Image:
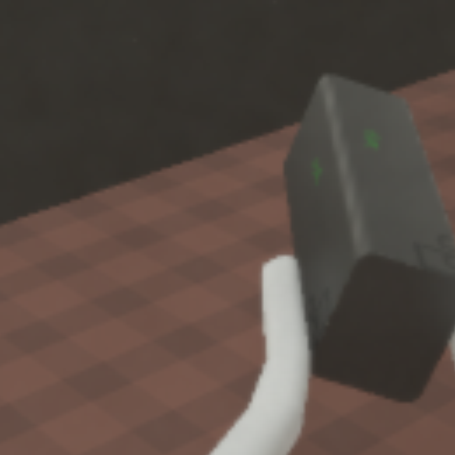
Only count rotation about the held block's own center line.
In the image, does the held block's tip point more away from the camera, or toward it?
away
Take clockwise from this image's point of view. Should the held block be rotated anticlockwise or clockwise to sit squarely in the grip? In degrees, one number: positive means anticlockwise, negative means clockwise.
+21
